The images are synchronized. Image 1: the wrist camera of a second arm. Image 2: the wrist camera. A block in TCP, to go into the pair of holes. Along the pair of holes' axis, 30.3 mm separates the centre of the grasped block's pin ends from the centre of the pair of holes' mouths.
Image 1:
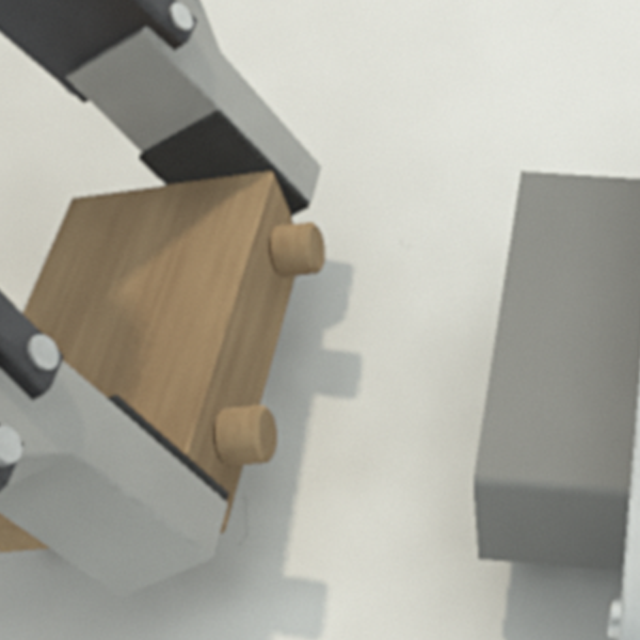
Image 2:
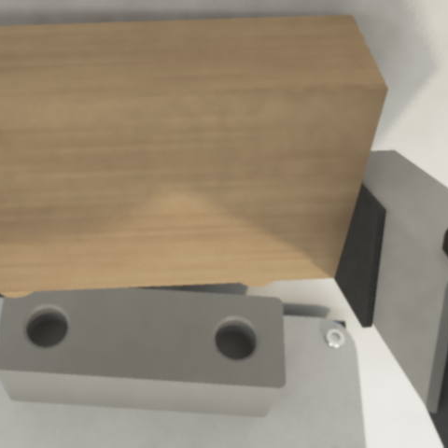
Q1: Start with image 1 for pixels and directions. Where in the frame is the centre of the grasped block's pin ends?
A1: (294, 335)

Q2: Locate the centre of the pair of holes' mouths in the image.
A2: (501, 355)

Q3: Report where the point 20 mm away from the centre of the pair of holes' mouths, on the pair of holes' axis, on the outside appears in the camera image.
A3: (365, 345)

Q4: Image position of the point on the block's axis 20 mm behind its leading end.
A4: (167, 349)

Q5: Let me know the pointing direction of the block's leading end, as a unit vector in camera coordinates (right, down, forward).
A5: [0.97, -0.13, -0.21]

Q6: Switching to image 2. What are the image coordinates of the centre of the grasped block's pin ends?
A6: (136, 275)

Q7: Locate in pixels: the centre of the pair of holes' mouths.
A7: (141, 332)

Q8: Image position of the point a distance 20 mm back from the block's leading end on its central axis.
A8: (133, 185)

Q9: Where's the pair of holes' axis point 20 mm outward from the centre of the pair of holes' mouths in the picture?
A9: (141, 290)

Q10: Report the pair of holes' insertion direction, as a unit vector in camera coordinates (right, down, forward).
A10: [-0.02, 0.51, 0.86]

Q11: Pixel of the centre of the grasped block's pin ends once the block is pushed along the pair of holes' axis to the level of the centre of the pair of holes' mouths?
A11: (136, 342)

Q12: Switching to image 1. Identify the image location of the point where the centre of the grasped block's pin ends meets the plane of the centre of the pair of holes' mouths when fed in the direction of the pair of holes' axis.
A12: (500, 349)

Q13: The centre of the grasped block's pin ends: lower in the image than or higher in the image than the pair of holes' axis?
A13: Higher

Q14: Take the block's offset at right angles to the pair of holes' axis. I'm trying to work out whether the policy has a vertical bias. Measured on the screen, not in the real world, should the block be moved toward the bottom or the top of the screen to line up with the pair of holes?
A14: Bottom

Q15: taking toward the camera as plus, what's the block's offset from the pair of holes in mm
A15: +2.2 mm

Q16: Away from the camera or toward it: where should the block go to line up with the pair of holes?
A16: Away from it

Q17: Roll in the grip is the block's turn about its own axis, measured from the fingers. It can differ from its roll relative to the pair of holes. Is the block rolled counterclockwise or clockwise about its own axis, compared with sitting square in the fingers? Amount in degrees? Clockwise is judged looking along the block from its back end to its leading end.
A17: 0 deg

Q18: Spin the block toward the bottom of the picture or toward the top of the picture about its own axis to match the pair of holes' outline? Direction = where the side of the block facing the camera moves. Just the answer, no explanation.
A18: Down

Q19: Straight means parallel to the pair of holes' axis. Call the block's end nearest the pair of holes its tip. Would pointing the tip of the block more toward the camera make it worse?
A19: Yes

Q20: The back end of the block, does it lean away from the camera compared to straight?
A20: Yes

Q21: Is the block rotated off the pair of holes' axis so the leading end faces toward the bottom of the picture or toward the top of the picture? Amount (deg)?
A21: 10 deg up

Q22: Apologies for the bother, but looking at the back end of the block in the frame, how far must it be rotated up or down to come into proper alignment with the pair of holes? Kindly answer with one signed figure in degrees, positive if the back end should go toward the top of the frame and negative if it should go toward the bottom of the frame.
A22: +10°

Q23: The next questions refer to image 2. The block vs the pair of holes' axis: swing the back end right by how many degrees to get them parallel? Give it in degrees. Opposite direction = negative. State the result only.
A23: 2
